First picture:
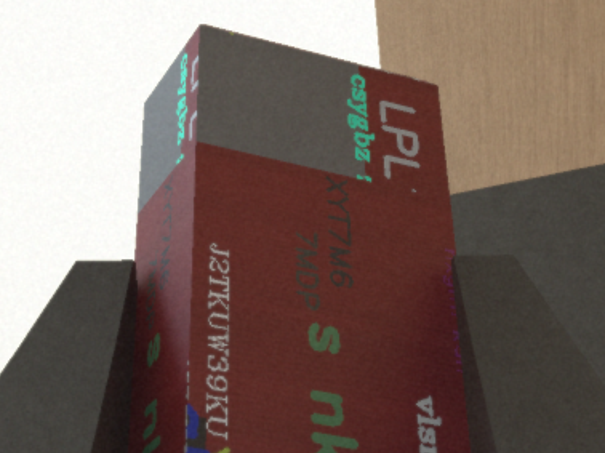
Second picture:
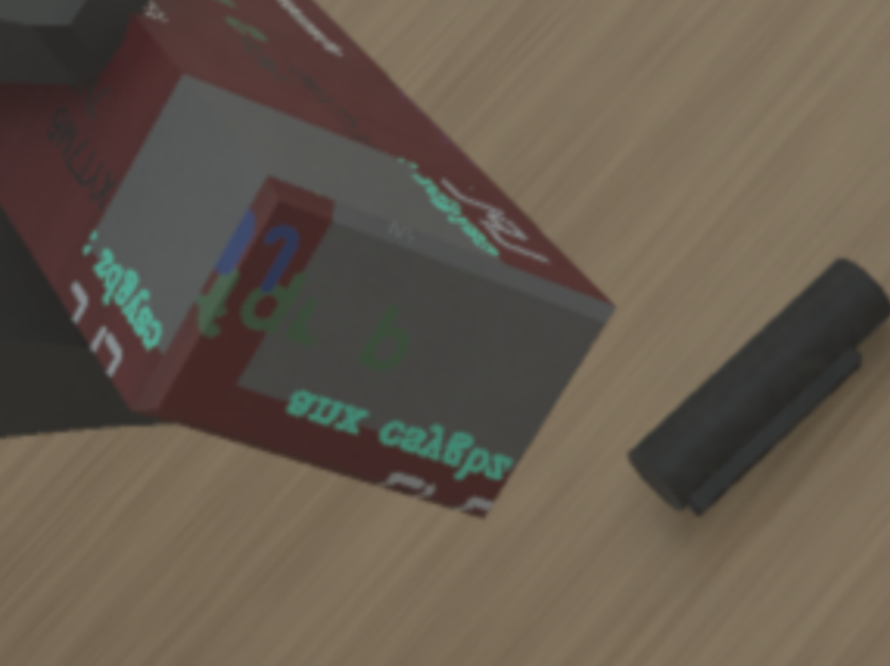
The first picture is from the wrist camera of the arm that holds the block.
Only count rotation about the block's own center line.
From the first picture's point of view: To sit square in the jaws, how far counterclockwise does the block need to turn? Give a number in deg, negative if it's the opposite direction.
26.8

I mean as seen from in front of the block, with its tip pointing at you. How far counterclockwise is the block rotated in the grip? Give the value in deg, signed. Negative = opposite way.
26.8

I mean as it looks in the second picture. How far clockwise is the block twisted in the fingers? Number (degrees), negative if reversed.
-26.8

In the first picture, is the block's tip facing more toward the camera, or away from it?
Away
